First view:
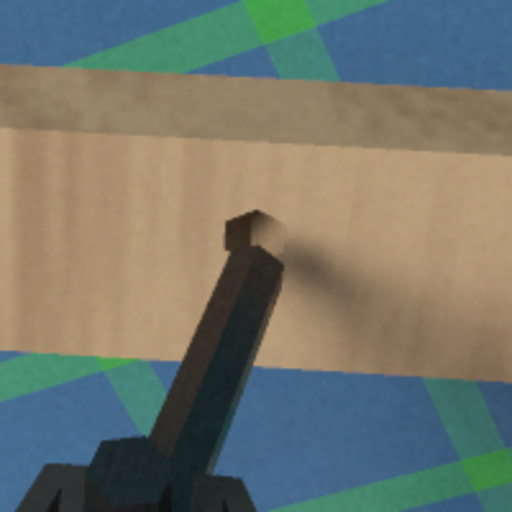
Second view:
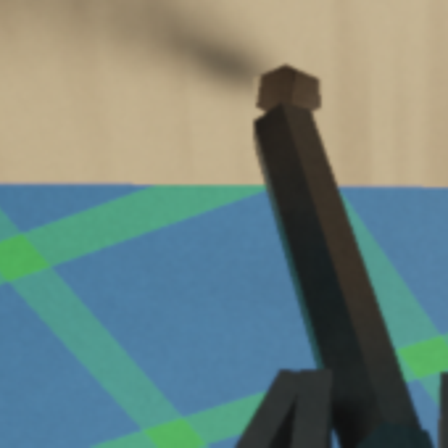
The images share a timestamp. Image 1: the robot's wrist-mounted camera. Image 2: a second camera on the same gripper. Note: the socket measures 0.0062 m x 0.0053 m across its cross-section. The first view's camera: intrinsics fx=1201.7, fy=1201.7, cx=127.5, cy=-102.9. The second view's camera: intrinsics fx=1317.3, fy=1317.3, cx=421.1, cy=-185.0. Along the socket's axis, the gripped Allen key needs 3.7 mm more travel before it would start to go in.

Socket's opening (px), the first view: [254, 236]
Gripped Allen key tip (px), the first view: [257, 266]
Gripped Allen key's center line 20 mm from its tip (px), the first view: [183, 448]
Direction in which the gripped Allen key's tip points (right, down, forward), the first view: [0.36, -0.39, 0.85]
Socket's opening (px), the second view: [287, 93]
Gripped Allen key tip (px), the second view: [281, 125]
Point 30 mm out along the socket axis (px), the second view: [241, 429]
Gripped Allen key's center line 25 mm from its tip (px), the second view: [365, 392]
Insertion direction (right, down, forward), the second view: [0.00, -0.49, 0.87]
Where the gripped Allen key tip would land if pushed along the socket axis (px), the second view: [286, 92]
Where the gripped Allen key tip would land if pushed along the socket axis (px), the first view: [255, 237]
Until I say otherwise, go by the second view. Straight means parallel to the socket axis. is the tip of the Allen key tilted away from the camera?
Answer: yes
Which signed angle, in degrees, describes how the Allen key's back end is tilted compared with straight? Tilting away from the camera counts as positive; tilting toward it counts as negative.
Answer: -3°
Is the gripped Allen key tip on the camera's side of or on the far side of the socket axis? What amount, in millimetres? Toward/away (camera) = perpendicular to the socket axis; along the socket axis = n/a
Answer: 0.0 mm
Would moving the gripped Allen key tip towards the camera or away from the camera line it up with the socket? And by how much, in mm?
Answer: 0.0 mm
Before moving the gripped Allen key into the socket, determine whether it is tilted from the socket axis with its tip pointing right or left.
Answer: Left
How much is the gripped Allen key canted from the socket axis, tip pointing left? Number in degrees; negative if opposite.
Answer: 17
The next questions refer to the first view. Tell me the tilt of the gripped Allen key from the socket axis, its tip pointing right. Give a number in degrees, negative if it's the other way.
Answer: 17
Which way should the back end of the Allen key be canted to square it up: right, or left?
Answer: It should be canted right.
